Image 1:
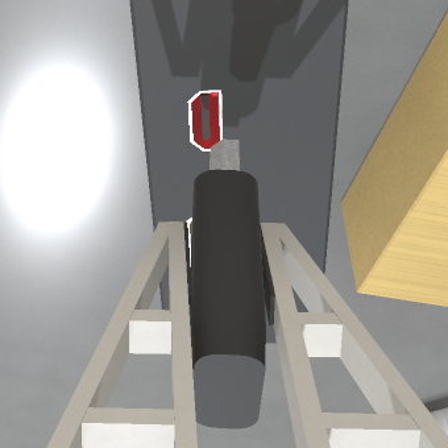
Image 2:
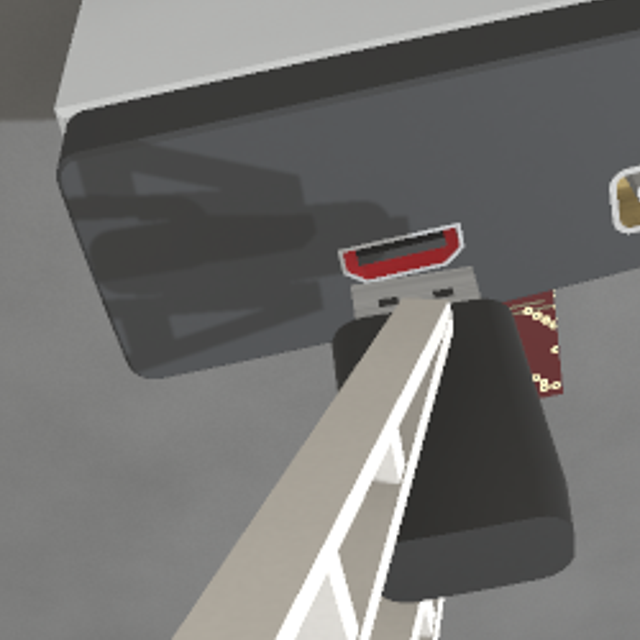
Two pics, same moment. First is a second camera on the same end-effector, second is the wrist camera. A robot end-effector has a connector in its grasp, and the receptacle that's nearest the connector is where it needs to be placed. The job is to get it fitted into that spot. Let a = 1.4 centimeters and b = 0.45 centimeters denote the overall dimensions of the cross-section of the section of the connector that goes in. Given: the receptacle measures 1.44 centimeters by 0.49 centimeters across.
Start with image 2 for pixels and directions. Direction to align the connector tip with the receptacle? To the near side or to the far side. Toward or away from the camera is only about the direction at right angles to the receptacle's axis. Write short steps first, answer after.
Image 2: tip at (413, 289), receptacle at (403, 255)
Image 1: tip at (222, 167), receptacle at (205, 121)
Let g be the gap along the axis, d the offset away from image 2's camera, and s the offset to the right in image 2
s ≈ 0.2 mm
In image 2 it looks 4.1 mm out along the axis: 0.58 g + 0.81 d = 4.1
In image 1 it looks 7.7 mm out along the axis: 0.73 g + 0.01 d + 0.69 s = 7.7
Solving: g = 10.4 mm, d = -2.4 mm
=> Far side

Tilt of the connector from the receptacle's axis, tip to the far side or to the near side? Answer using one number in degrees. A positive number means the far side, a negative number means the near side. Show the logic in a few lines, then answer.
If it were straight, the connector would be seen about 37° from end-on
It's seen about 39° from end-on
Its tail end leans 39 - 37 = 2° to the far side, so its tip points to the near side
=> -2

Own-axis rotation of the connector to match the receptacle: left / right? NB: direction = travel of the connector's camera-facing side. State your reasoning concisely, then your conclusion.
Across its tip, its midline runs from (353, 299) to (473, 280)
Matched to the receptacle, that would run from (353, 302) to (472, 276)
So it's rolled about 4° right
=> Left

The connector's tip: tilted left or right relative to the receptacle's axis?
Right
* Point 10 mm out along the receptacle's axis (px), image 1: (207, 164)
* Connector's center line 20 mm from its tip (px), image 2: (439, 409)
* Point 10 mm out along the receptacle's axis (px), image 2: (415, 303)
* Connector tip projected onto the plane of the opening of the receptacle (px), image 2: (400, 239)
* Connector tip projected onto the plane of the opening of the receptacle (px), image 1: (220, 121)

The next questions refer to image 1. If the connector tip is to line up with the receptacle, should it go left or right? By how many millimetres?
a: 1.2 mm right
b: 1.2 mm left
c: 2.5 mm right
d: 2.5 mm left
d

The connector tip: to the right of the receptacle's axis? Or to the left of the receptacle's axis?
Right
